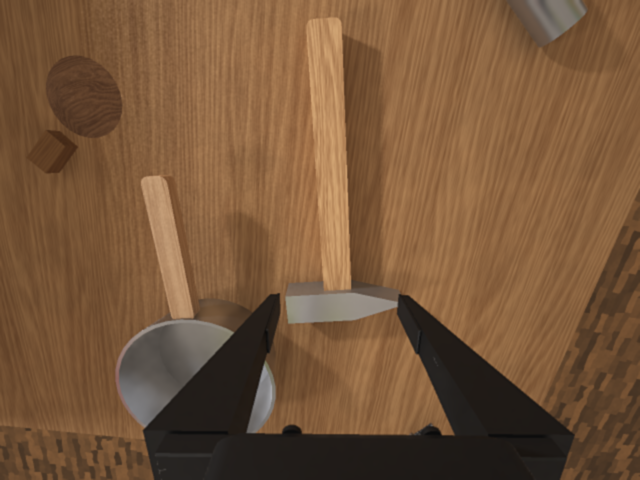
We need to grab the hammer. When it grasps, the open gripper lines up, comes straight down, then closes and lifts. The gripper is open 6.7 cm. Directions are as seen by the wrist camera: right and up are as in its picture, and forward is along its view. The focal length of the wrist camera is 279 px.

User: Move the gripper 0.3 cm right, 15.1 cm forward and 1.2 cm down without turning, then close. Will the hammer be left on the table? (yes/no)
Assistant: yes

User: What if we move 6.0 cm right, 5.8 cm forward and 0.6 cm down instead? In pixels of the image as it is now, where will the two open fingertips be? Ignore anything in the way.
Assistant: [368, 294] and [454, 294]

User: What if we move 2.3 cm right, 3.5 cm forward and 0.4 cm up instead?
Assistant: [320, 285] and [417, 286]

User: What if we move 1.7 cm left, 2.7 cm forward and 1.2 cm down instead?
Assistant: [260, 311] and [360, 311]

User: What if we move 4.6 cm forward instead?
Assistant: [289, 288] and [380, 289]

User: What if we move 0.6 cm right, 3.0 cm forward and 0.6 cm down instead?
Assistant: [295, 301] and [394, 302]

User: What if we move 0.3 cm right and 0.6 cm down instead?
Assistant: [286, 313] and [403, 314]

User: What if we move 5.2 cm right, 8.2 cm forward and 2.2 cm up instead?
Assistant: [353, 256] and [431, 256]

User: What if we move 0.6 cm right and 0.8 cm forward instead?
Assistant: [292, 300] and [403, 300]
